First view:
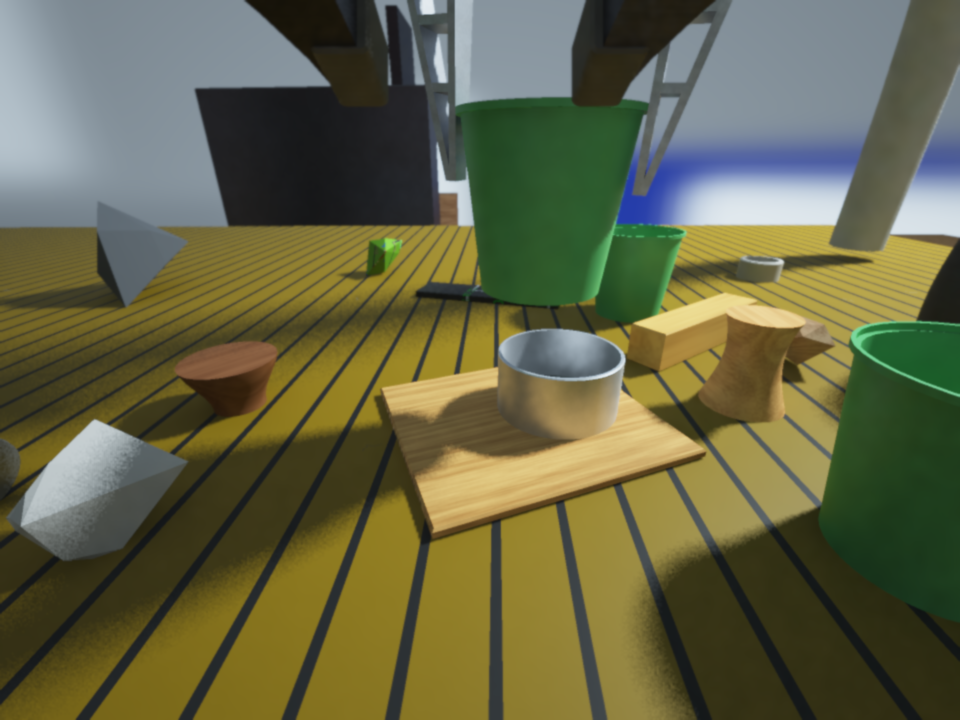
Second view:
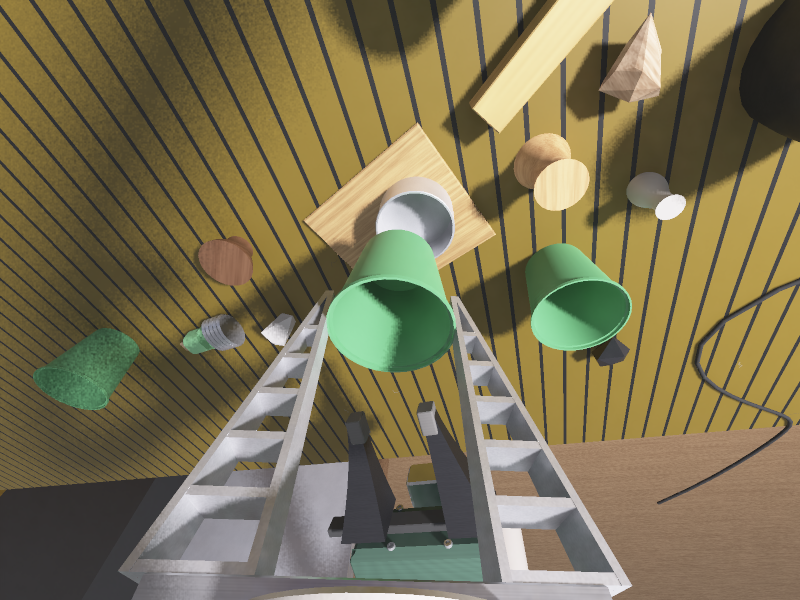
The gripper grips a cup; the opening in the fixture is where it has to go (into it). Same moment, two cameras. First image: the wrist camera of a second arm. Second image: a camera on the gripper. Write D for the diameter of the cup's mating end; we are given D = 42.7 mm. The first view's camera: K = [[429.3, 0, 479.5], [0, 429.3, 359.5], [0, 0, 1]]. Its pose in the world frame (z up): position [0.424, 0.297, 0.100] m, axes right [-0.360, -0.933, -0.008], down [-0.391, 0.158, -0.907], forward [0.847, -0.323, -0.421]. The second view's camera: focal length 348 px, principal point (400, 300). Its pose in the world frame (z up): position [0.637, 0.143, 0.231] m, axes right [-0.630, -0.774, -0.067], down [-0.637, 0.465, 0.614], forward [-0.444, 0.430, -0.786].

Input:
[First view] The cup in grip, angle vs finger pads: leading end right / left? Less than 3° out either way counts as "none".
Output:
none
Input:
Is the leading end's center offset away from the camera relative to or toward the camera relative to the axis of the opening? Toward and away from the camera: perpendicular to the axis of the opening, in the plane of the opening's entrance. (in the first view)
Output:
Toward
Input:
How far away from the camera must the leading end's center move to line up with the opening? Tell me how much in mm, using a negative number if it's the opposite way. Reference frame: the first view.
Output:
5.8
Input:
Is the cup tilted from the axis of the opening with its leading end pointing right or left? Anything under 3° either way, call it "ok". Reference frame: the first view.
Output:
ok
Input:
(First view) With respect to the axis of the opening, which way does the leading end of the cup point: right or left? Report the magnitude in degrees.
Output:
1° left
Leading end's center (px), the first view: (538, 287)
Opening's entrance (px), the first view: (560, 351)
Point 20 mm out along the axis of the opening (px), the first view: (563, 303)
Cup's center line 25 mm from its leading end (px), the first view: (543, 216)
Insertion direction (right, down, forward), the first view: [0.01, 0.91, 0.42]
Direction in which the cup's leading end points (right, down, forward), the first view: [0.00, 0.90, 0.44]
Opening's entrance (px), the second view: (414, 230)
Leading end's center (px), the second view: (398, 262)
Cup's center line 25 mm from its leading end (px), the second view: (395, 287)
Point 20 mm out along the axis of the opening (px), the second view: (413, 245)
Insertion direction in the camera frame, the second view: [0.07, -0.61, 0.79]
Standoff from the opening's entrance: 27.8 mm
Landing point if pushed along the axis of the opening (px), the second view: (401, 239)
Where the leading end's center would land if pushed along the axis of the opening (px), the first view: (535, 355)
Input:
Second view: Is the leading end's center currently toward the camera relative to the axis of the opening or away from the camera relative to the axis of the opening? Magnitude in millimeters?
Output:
7.8 mm away
